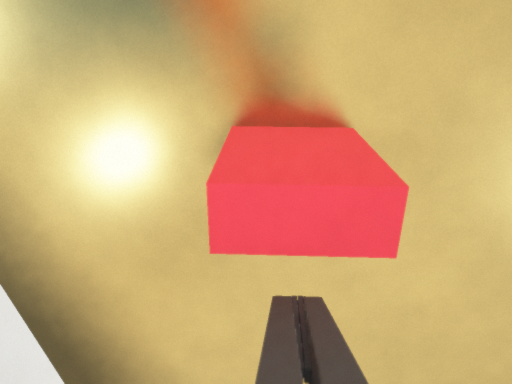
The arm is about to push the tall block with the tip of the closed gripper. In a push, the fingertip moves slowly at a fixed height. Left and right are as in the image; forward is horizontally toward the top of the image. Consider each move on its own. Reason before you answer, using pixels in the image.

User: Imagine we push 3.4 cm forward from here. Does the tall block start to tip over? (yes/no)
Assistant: Center of mass: [296, 177]
Path: [296, 301] to [301, 209]
The push is 5.8 cm up, and the edge of the base is 1.1 cm past the center of mass.
Tipping takes table friction over about 0.2, and most tables have more.
Answer: yes

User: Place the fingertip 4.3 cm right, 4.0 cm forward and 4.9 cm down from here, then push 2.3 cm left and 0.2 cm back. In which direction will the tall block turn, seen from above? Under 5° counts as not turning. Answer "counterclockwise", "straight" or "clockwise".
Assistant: Center of mass: [296, 177]
Path: [395, 148] to [339, 153]
The line of the push goes through the center of mass.
That leaves almost no lever to turn it.
Answer: straight
